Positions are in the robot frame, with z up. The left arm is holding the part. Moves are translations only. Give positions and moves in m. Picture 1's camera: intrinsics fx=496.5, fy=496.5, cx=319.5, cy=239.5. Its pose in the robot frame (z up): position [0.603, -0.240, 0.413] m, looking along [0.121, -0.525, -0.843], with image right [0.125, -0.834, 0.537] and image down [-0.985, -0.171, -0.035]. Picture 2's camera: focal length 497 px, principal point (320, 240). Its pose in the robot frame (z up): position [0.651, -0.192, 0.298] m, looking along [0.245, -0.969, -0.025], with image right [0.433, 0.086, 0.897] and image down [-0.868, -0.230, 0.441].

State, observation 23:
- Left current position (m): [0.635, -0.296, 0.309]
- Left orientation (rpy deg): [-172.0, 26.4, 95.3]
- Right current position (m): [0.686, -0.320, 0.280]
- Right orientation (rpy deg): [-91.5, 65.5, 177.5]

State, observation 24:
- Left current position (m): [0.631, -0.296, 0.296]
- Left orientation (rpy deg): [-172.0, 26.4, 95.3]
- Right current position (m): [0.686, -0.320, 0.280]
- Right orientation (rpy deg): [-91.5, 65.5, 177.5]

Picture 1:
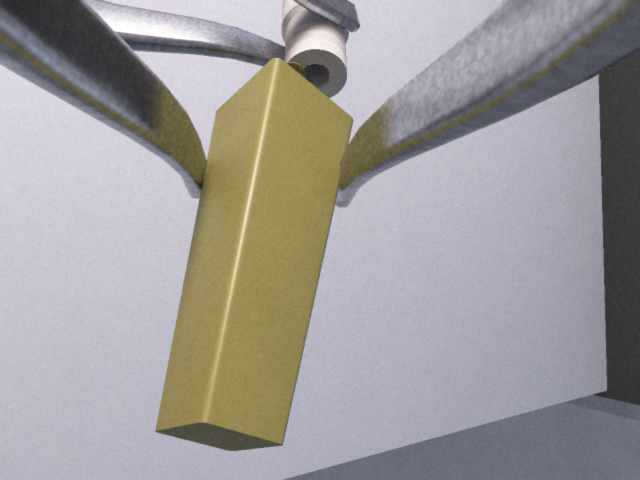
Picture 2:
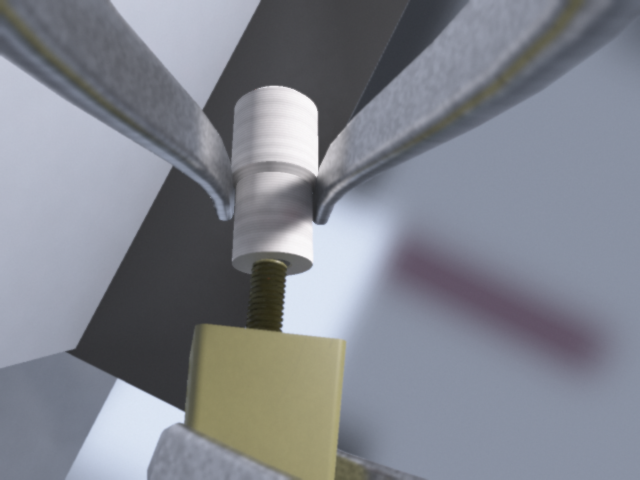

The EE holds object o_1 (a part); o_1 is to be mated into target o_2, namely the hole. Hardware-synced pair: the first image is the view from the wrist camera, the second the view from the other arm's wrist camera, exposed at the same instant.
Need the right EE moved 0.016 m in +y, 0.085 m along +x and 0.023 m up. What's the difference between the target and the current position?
[0.085, 0.016, 0.023]

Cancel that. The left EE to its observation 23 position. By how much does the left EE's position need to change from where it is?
[0.004, 0.000, 0.013]

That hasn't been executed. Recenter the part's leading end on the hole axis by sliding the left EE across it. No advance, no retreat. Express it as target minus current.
[-0.001, -0.007, 0.001]
